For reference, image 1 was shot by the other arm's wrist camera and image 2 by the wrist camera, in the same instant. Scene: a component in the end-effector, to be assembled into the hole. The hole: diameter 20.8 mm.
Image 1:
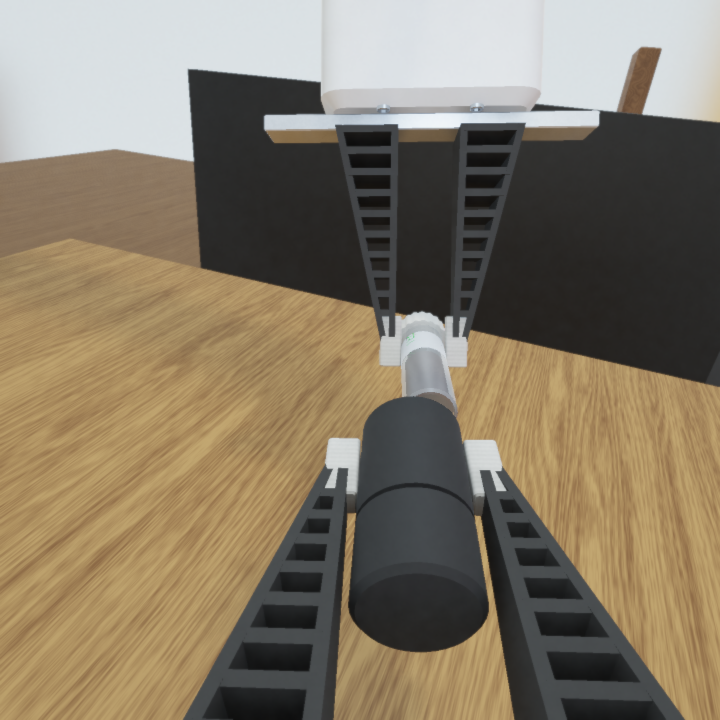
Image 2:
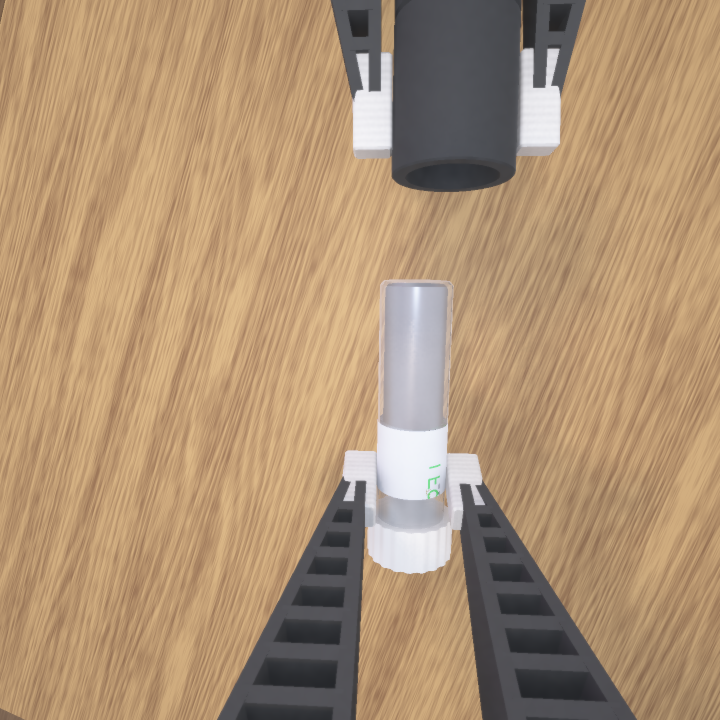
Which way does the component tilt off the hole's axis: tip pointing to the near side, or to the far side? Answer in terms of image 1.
near side
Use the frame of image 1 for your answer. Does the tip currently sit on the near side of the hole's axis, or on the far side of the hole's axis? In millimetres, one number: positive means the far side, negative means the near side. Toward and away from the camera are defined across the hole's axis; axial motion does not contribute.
9.4
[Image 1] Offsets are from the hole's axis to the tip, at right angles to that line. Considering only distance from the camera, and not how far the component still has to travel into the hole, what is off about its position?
It is too far from the camera
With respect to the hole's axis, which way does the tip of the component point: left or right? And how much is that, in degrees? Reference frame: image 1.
right, 1 deg
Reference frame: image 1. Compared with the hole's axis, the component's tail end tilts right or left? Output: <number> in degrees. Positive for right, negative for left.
-1
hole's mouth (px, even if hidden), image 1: [411, 435]
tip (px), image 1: [430, 414]
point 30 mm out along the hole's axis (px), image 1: [409, 377]
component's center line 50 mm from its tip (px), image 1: [422, 354]
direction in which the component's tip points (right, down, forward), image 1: [-0.06, 0.40, -0.92]
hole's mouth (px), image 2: [452, 177]
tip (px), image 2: [416, 280]
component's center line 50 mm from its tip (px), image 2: [411, 474]
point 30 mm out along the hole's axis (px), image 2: [448, 312]
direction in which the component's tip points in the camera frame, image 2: [0.01, -0.98, -0.19]
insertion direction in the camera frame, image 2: [0.02, -1.00, -0.07]
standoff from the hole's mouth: 22.2 mm
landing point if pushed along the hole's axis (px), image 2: [418, 187]
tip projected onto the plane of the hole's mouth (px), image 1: [434, 460]
